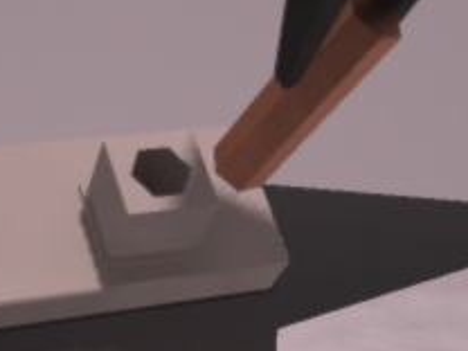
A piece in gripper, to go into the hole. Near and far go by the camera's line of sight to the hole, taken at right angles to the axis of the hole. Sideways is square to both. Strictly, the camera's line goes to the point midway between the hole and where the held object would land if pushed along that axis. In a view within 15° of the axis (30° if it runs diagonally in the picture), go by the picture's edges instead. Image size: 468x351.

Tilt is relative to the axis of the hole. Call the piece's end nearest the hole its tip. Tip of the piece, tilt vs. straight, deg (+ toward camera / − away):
7°

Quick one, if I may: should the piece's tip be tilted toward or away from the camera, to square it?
Away

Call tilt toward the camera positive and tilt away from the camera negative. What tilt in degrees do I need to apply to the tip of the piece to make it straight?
-7°

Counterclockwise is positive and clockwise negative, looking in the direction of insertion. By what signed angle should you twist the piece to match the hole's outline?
-14°

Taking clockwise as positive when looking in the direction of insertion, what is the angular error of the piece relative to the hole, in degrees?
-14°

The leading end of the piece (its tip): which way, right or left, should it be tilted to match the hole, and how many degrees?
Right, 11°

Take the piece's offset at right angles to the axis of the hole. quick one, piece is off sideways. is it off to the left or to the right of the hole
to the right

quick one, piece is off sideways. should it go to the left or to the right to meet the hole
to the left

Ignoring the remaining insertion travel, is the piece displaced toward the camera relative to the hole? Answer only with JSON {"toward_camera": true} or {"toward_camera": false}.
{"toward_camera": true}

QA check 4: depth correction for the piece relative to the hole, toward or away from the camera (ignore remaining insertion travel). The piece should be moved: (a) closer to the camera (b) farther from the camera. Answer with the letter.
b

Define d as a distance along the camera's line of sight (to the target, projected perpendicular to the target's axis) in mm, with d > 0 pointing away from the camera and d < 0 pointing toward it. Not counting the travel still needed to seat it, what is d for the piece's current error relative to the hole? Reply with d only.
-2.4
